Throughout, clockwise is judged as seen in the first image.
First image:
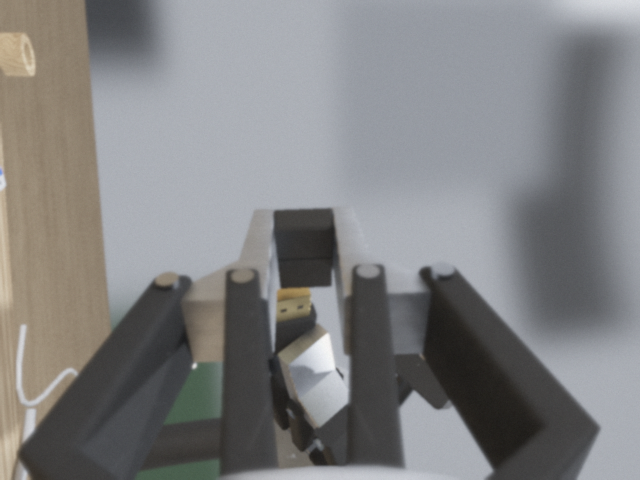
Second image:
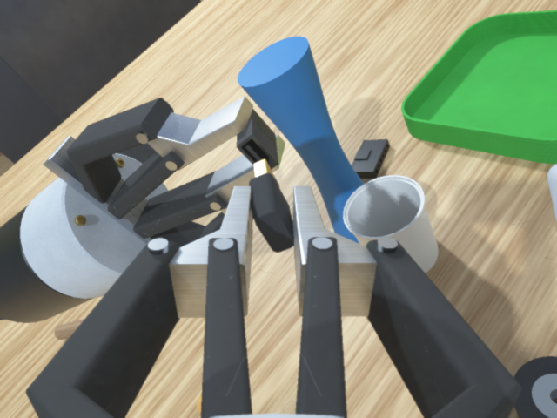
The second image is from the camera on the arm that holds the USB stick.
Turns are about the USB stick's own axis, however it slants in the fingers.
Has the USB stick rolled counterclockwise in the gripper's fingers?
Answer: no
